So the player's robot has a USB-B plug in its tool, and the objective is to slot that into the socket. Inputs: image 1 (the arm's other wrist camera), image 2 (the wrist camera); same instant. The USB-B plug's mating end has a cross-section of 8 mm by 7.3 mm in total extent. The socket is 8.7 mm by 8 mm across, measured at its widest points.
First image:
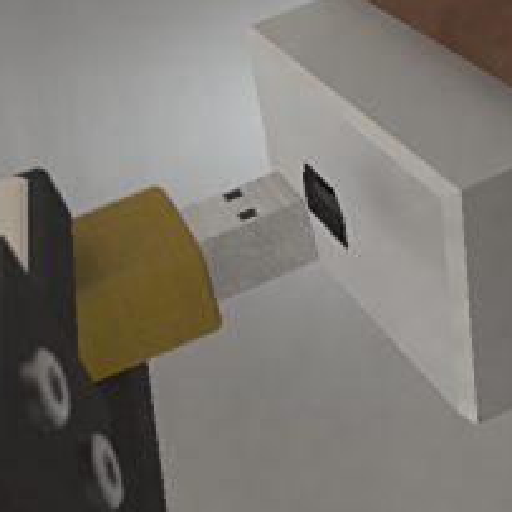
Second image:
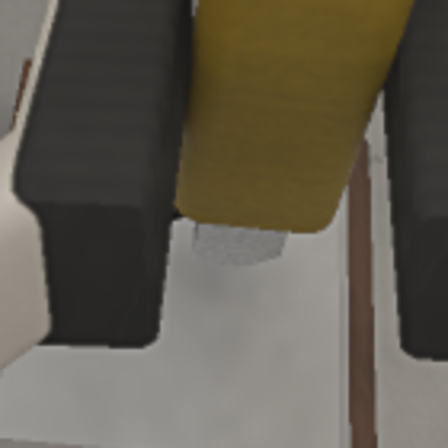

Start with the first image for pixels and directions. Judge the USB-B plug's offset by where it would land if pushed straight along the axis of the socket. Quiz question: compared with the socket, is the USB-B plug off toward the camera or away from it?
Toward it
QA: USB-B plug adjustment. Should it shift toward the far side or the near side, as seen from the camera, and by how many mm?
Far side, 8.5 mm
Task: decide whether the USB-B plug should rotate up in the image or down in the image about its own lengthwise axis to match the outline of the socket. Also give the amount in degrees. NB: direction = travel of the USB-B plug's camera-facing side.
1° up
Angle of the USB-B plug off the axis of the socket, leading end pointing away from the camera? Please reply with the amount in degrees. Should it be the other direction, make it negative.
-4
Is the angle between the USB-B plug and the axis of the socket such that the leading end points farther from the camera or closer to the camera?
Closer
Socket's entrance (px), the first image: (323, 202)
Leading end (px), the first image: (296, 210)
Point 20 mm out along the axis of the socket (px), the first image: (163, 269)
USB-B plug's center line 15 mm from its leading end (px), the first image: (164, 264)
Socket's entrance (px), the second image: (167, 172)
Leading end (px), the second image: (238, 220)
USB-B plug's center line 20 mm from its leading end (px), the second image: (270, 95)
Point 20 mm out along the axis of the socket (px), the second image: (195, 64)
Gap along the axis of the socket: 6.0 mm
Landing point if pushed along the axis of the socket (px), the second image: (228, 247)
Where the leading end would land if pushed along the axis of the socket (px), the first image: (347, 189)
